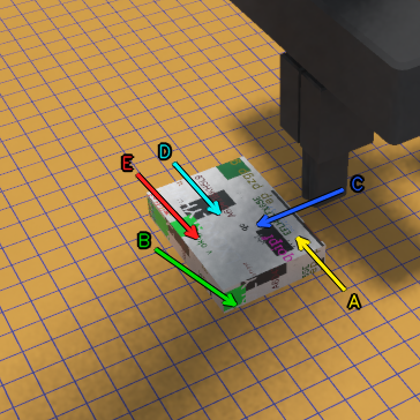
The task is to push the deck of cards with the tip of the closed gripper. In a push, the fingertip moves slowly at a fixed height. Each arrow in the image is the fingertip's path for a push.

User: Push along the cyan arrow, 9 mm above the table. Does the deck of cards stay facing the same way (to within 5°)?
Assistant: Yes.
